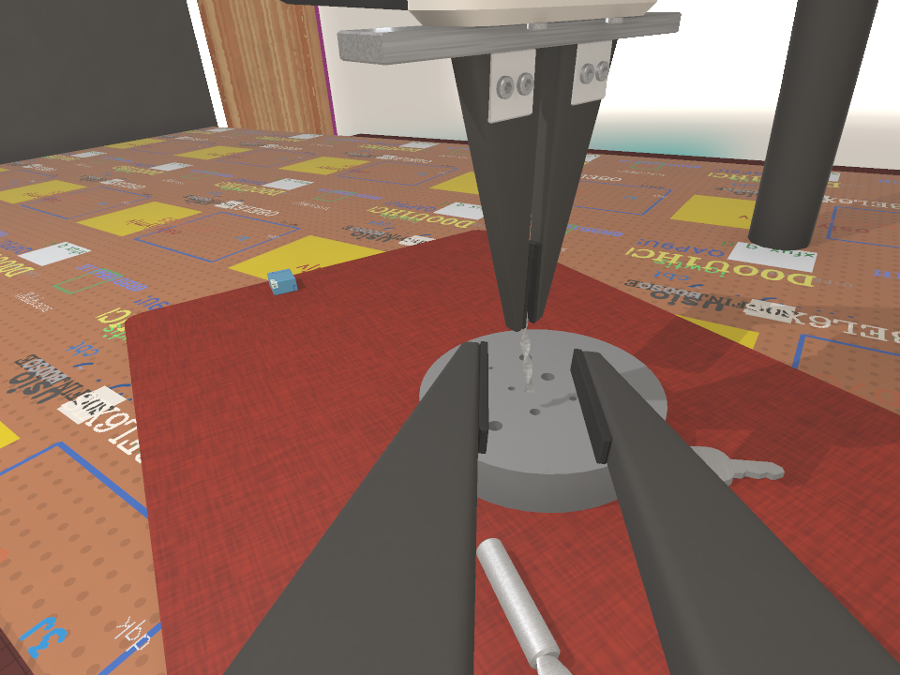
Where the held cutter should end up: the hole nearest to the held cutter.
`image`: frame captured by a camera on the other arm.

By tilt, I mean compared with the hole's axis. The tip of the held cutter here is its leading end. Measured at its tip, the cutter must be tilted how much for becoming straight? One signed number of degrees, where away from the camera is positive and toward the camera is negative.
+7°
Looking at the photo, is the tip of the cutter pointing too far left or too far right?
It's pointing too far right.
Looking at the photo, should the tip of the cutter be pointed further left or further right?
It should be pointed further left.
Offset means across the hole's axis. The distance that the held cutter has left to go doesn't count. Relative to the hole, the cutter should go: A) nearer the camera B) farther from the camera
A
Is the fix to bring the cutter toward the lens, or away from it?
Toward the lens, 2 mm.
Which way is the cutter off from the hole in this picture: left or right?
left
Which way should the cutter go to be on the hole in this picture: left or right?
right
